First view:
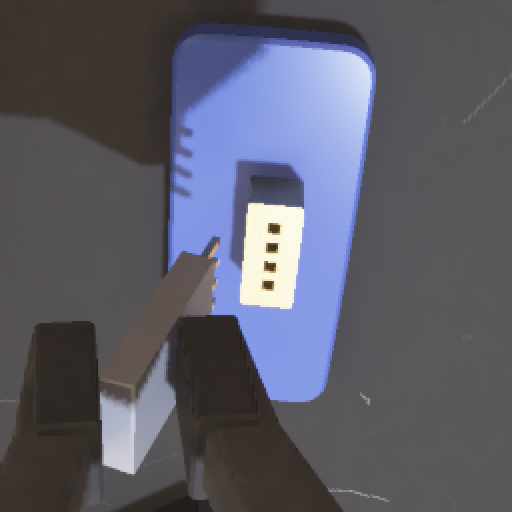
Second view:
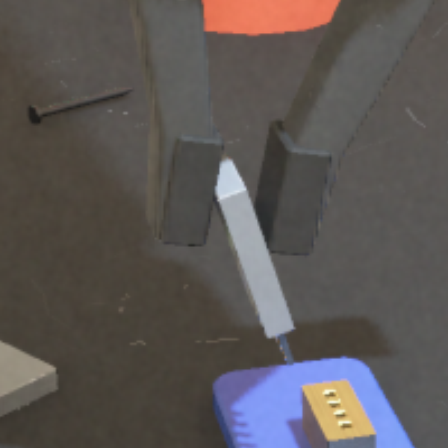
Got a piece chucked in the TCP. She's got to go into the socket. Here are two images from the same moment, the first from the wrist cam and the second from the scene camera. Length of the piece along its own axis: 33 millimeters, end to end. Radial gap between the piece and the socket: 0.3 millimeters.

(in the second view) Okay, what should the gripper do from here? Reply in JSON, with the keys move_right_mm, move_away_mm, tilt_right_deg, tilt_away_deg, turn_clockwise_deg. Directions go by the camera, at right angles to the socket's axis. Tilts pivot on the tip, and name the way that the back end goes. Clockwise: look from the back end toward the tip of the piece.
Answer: {"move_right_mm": 8.8, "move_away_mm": -2.4, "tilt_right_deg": 16, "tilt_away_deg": 4, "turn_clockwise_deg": 0}
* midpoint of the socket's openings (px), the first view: (271, 257)
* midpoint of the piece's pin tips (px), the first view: (214, 270)
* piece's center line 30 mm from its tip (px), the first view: (126, 411)
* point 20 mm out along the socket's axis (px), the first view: (267, 345)
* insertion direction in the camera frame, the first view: [0.18, -0.70, 0.69]
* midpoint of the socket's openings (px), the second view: (337, 409)
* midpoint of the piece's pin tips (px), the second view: (283, 348)
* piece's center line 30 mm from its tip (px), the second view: (228, 191)
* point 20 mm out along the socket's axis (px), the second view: (337, 300)
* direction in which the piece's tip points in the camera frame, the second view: [0.25, 0.84, 0.49]
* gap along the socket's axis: 10.2 mm
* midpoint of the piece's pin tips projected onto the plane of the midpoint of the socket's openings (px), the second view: (284, 402)
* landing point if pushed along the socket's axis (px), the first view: (219, 229)
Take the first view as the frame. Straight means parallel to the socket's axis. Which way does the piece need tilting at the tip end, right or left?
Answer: Left
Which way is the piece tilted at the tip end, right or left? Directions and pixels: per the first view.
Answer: Right
